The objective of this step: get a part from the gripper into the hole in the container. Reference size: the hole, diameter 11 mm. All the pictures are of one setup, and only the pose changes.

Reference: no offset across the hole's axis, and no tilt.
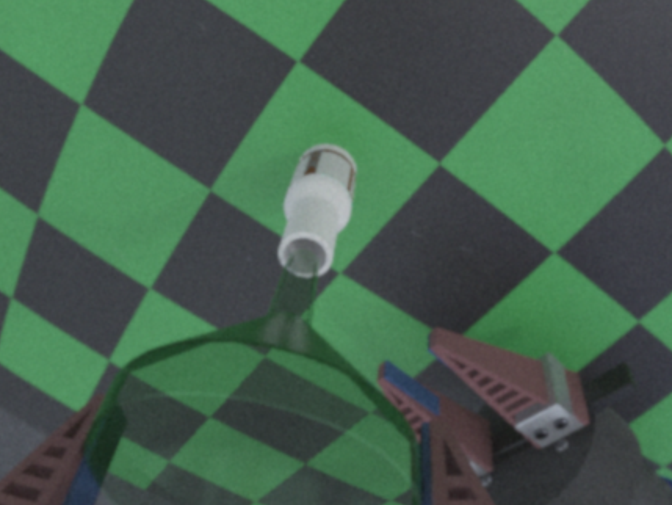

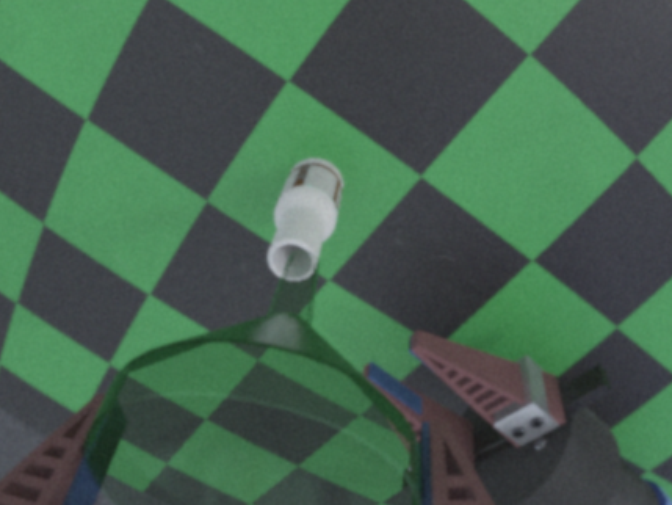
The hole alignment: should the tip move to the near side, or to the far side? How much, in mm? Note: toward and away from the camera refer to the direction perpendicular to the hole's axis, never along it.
8.6 mm to the far side

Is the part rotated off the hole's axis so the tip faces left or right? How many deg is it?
0°

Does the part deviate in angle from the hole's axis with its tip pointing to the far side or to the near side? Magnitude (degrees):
1° to the near side
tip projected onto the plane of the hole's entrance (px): (309, 238)

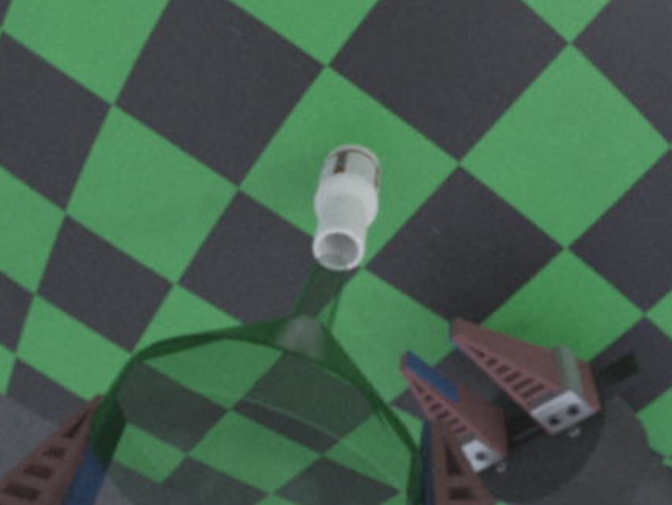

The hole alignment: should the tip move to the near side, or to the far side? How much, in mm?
2.8 mm to the far side

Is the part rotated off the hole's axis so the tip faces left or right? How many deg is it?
7° right
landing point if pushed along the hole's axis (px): (336, 240)

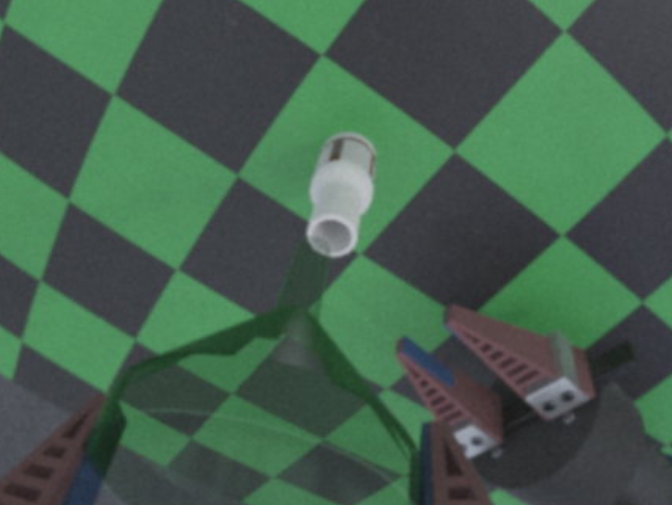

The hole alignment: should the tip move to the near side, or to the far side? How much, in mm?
6.0 mm to the far side

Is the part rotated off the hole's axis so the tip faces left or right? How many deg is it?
1° right

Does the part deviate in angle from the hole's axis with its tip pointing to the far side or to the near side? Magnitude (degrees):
3° to the near side
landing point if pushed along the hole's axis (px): (322, 215)

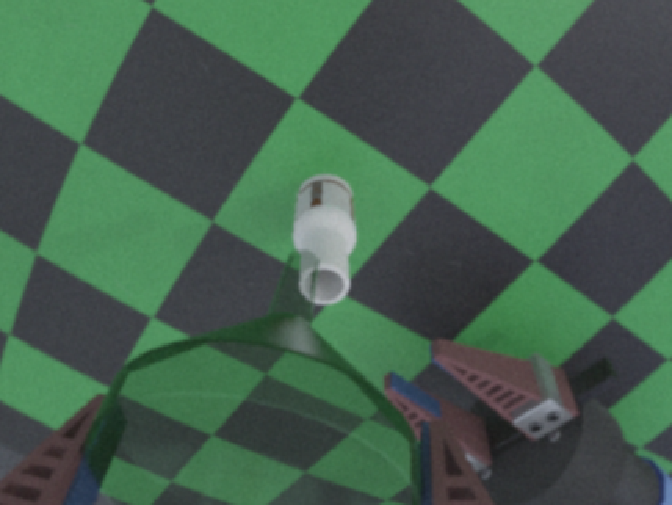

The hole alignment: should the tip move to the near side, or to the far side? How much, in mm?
13.0 mm to the far side

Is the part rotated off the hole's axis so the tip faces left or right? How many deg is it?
6° right
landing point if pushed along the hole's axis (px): (304, 244)
